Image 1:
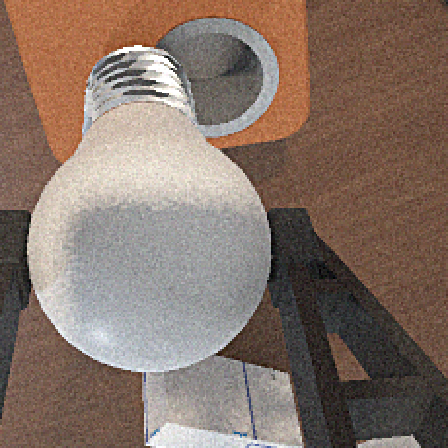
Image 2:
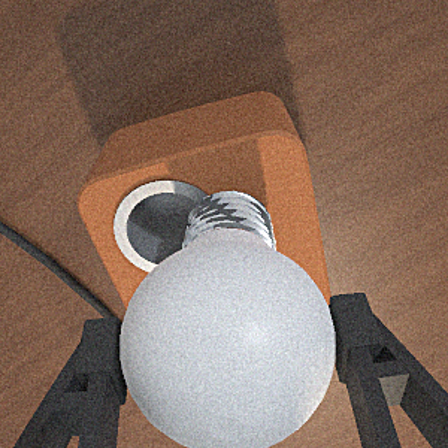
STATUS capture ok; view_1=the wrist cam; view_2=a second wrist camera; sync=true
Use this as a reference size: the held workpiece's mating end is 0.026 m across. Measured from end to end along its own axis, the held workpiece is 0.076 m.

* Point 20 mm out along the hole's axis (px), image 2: (163, 269)
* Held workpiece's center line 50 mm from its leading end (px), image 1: (148, 234)
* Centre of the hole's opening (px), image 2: (168, 231)
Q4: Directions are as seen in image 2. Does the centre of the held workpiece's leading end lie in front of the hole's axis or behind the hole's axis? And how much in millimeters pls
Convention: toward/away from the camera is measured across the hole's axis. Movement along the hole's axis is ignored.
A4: In front, 3 mm
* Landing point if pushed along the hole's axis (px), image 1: (136, 83)
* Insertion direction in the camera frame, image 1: [-0.04, -0.66, 0.75]
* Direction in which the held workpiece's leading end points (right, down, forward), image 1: [-0.07, -0.71, 0.70]
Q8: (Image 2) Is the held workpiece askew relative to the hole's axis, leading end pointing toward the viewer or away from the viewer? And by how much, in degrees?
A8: Away, 4°
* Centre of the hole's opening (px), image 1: (211, 80)
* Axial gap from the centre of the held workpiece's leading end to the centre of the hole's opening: 2 mm
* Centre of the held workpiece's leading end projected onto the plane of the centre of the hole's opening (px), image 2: (229, 224)
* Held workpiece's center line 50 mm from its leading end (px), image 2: (228, 334)
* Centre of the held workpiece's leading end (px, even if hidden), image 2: (229, 228)
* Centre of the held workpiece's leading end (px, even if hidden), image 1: (137, 87)
